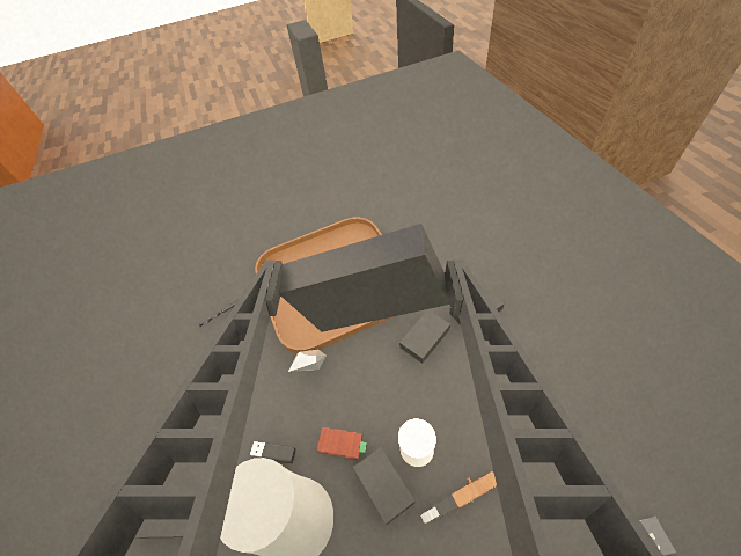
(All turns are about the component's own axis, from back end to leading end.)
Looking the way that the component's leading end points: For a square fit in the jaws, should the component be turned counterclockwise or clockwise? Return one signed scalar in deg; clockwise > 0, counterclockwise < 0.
+24
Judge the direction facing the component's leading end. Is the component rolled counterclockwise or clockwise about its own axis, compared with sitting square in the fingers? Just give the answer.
clockwise
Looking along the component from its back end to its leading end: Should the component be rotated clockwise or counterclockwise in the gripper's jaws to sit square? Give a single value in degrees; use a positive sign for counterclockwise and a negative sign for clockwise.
-24
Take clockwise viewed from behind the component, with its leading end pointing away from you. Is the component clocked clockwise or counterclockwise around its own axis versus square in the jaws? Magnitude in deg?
24° counterclockwise
